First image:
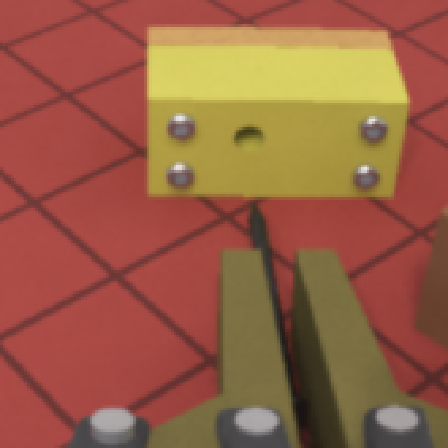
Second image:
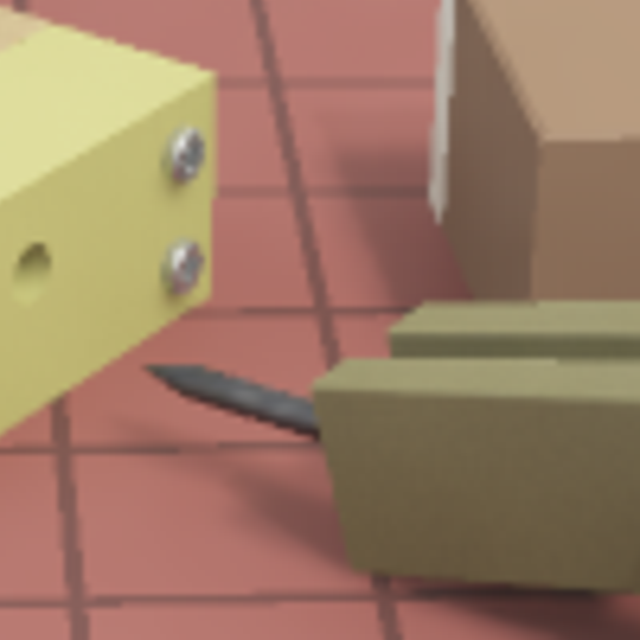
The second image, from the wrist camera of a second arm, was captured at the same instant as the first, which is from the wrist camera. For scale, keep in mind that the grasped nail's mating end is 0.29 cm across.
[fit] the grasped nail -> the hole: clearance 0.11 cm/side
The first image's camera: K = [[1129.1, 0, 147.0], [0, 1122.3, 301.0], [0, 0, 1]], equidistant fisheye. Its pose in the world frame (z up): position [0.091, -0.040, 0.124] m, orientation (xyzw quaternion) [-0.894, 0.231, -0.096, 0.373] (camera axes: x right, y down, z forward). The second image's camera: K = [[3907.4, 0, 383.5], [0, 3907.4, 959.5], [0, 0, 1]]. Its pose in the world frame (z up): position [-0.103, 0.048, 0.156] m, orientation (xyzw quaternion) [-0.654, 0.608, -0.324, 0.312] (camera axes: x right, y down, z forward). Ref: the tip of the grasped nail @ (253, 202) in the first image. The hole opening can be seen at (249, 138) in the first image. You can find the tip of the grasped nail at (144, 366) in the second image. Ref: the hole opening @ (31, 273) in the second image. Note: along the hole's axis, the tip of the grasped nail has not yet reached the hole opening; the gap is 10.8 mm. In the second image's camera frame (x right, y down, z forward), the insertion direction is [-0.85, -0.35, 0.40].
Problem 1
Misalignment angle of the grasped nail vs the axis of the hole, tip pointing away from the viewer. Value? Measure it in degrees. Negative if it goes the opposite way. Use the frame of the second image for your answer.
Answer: -2

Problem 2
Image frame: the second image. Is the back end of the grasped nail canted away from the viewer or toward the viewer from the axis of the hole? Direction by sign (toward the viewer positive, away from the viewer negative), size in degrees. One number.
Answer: -2

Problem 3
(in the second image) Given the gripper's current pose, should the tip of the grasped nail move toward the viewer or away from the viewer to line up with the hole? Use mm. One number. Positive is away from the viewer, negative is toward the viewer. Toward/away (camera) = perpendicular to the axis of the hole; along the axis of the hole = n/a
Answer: -2.8

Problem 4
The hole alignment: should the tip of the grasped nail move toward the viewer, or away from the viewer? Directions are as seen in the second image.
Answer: Toward

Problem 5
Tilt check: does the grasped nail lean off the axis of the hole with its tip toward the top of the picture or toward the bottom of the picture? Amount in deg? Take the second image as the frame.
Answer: 1° down

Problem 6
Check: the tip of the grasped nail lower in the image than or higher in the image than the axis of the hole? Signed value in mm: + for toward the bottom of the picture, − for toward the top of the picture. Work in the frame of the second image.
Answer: 4.0
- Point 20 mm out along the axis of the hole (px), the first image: (258, 215)
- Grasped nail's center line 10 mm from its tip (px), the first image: (260, 243)
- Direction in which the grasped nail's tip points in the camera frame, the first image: [-0.04, -0.70, 0.71]
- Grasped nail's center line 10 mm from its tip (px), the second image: (251, 400)
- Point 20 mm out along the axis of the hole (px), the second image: (239, 344)
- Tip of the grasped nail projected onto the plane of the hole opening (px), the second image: (33, 328)
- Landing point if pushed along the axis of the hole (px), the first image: (248, 161)

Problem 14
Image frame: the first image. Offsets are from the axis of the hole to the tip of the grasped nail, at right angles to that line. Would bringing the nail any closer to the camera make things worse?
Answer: No

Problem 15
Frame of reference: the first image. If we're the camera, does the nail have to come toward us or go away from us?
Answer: toward us
